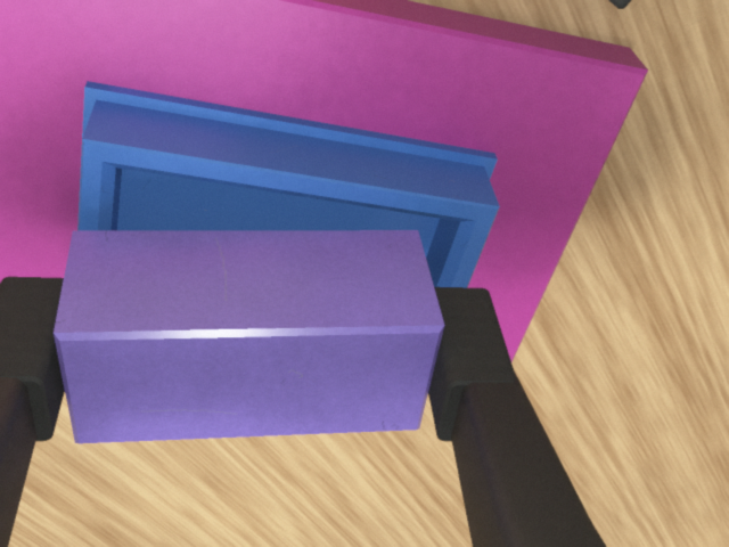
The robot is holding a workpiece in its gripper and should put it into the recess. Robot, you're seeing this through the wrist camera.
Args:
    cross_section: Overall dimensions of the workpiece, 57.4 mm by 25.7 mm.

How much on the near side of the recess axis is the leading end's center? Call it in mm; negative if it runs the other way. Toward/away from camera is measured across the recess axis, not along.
-0.6

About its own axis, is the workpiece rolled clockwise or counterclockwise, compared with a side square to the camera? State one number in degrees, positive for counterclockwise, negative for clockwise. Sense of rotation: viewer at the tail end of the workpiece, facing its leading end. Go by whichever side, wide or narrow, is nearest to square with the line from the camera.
-3

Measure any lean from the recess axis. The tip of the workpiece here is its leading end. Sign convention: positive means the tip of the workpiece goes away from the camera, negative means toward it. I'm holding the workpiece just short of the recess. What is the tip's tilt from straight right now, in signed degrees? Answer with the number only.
-5

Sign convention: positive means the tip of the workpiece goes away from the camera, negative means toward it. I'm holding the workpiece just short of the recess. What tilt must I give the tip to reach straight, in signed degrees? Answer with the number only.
5

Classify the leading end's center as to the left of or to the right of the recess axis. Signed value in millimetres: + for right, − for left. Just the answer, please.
-5.6

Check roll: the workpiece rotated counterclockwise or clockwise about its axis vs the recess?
Counterclockwise

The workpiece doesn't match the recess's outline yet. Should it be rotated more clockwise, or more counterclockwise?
It should be rotated more clockwise.
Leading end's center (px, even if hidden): [249, 283]
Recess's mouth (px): [280, 268]
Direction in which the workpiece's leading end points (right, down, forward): [-0.13, -0.67, 0.73]
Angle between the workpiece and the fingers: 5°
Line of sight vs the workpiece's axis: 43°
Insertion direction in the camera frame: [-0.09, -0.61, 0.79]
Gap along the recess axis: 3.7 mm
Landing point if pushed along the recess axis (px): [250, 270]
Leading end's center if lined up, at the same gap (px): [281, 281]
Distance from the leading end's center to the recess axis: 5.6 mm
